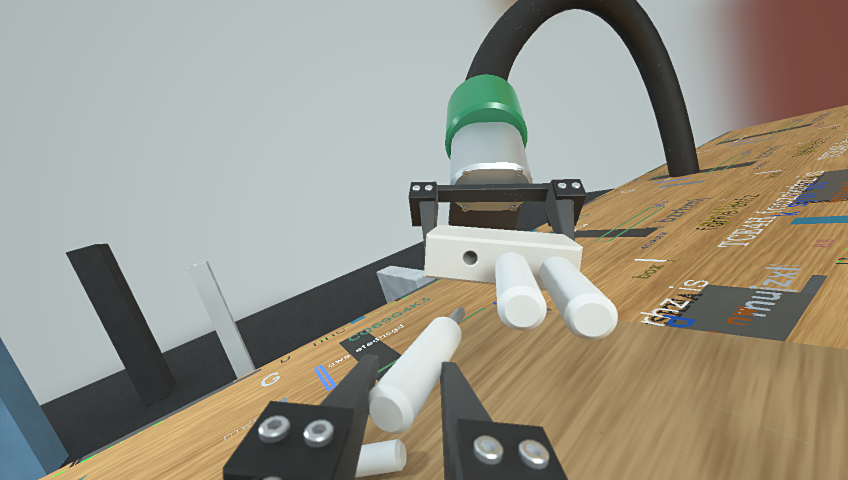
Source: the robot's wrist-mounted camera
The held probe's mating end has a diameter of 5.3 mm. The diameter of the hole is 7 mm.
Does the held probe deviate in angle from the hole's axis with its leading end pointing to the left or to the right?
right

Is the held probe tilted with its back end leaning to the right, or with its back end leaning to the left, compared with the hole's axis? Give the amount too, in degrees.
left, 9 deg

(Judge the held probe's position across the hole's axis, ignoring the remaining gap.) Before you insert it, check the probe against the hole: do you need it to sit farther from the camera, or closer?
Closer

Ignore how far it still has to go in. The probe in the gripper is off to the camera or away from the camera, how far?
Away from the camera, 24.0 mm.

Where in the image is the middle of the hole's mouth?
[470, 258]

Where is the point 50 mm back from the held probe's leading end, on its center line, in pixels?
[428, 355]

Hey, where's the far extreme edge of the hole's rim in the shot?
[468, 265]

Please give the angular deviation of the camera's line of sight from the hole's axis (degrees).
13 deg

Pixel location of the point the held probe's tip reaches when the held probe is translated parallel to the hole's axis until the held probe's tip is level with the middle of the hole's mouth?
[463, 306]

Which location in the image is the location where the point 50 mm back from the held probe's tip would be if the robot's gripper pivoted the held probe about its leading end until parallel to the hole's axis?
[451, 360]

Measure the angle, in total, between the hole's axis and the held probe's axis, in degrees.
9 deg
